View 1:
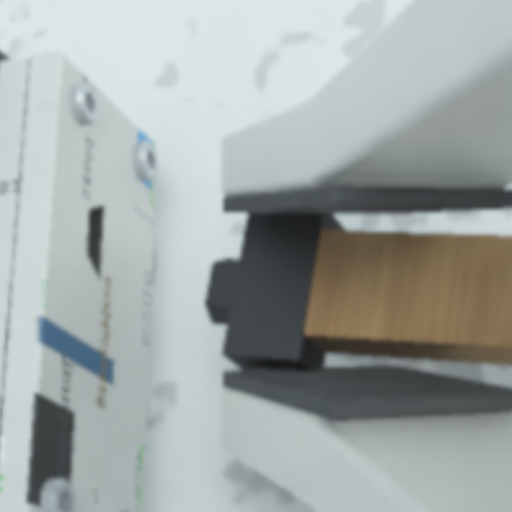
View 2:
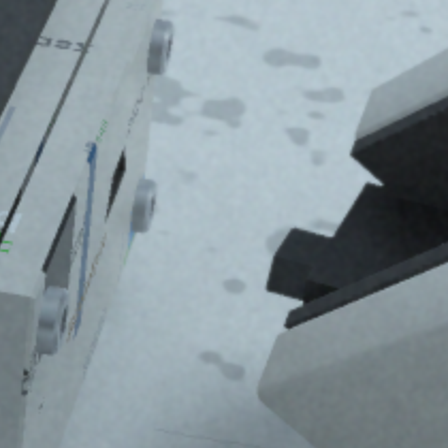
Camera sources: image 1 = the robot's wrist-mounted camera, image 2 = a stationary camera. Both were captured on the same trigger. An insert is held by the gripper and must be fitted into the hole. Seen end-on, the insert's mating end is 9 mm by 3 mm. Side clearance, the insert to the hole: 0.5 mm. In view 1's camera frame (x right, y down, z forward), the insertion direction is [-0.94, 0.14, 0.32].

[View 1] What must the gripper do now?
Tilt the insert's tail end 9 degrees toward the top of the picture and 4 degrees further from the camera, pivoting on its leading end. Shift the insert 8.7 mm toward the top of the picture and 4.3 mm further from the camera. Then guide it straight in.
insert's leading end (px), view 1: [212, 286]
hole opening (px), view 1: [95, 236]
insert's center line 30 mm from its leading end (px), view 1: [438, 297]
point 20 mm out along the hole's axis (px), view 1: [232, 215]
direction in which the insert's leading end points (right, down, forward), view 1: [-0.93, -0.03, 0.37]
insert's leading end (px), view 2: [280, 254]
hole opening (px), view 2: [117, 179]
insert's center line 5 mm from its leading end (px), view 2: [331, 268]
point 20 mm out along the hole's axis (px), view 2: [317, 212]
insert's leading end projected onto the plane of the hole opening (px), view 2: [98, 223]
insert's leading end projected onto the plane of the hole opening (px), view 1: [89, 303]
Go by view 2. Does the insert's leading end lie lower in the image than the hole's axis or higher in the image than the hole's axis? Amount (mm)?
lower, 4.5 mm
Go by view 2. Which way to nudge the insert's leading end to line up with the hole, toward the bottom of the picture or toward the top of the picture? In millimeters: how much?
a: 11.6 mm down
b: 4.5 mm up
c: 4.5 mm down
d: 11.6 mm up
b
